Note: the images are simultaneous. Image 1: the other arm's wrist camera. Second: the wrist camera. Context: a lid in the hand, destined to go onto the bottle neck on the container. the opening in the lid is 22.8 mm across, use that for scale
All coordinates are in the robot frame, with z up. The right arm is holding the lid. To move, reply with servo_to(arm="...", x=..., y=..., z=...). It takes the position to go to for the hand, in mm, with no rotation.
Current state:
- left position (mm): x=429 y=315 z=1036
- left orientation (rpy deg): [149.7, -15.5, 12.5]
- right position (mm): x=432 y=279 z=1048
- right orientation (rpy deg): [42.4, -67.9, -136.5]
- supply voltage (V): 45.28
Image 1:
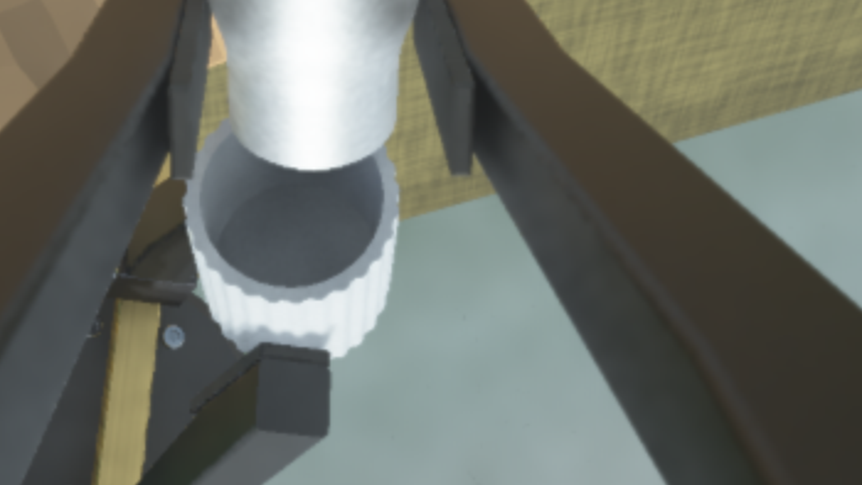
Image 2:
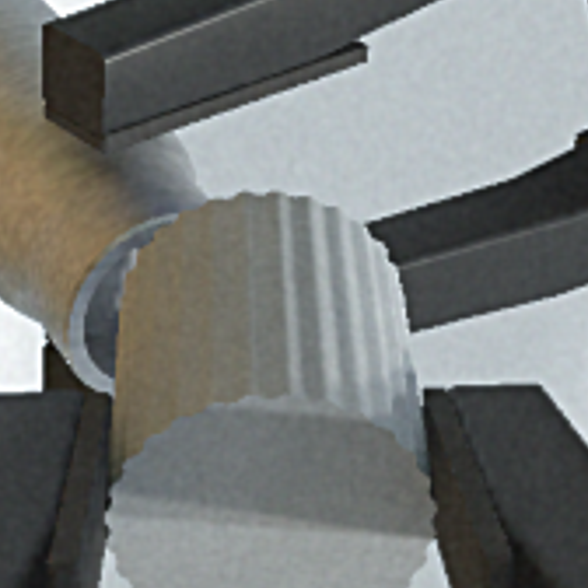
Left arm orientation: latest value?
[149.7, -15.5, 12.5]
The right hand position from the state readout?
x=432 y=279 z=1048
